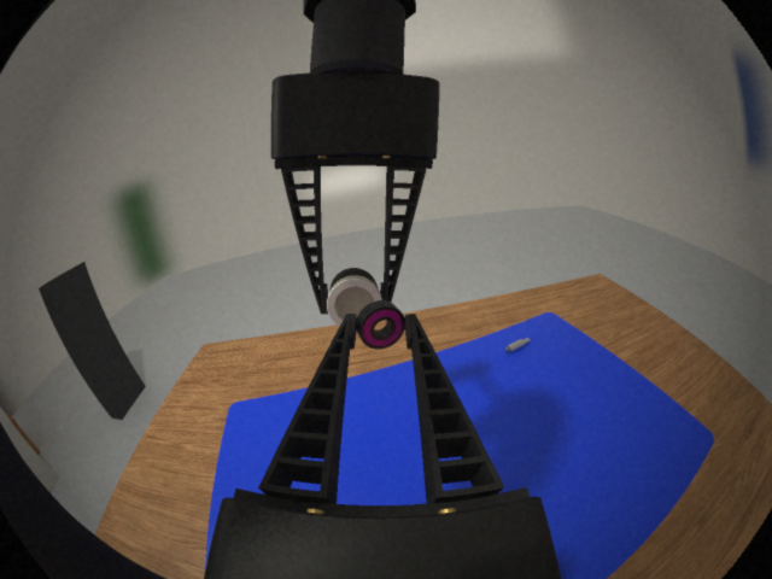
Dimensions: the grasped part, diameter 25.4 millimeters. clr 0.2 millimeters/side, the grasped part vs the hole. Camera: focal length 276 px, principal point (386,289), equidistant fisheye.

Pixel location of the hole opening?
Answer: (354,306)

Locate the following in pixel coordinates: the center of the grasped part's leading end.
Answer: (378,322)

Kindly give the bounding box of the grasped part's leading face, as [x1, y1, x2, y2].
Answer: [355, 300, 400, 342]

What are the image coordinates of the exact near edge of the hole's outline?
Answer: (351,286)

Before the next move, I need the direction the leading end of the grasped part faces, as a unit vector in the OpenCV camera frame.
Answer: [-0.34, -0.35, 0.87]

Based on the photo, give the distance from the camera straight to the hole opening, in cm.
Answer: 17.6 cm

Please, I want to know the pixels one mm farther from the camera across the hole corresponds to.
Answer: 1.5

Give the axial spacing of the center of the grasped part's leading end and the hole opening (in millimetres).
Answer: 30

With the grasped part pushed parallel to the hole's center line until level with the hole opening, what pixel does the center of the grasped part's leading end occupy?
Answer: (373,302)

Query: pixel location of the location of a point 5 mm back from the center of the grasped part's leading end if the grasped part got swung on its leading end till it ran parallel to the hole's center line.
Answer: (379,326)

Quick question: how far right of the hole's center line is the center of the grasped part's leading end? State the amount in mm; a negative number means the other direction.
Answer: 12

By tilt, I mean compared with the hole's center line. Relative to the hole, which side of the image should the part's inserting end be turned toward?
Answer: Right
